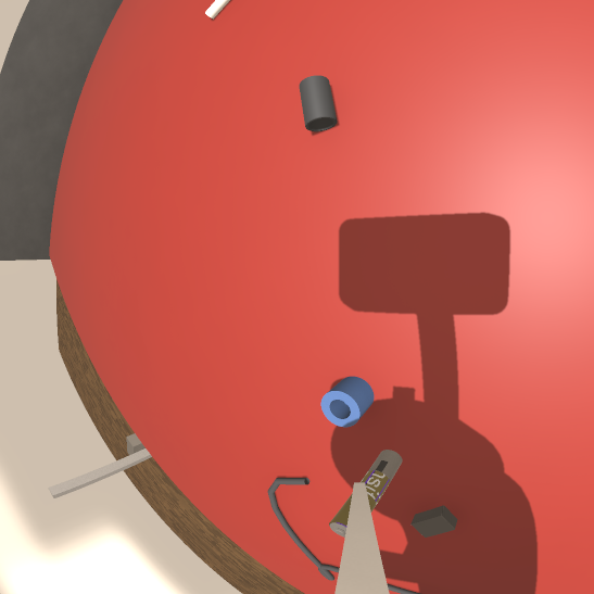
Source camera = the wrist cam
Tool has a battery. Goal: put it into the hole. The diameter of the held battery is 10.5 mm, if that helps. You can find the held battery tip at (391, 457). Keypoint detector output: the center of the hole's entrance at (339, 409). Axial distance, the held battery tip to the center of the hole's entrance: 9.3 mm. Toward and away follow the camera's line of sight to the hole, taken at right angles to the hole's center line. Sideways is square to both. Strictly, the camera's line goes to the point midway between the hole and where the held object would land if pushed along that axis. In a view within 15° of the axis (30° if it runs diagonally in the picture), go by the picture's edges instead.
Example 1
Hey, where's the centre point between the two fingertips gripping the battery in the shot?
(359, 496)

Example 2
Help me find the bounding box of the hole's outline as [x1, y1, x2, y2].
[329, 399, 350, 419]

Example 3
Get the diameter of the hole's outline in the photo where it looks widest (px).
23 px

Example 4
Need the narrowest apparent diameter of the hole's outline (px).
17 px

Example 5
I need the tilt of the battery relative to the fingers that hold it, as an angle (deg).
29°

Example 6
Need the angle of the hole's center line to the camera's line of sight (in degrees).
40°

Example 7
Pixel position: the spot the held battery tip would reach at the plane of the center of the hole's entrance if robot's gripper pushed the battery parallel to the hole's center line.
(397, 446)

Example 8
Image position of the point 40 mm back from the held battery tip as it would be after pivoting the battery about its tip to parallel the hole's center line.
(354, 518)

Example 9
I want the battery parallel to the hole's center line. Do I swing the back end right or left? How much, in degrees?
0°

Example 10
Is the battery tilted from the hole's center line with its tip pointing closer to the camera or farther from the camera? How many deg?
Closer, 8°

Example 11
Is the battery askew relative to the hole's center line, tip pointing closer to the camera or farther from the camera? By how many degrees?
Closer, 8°
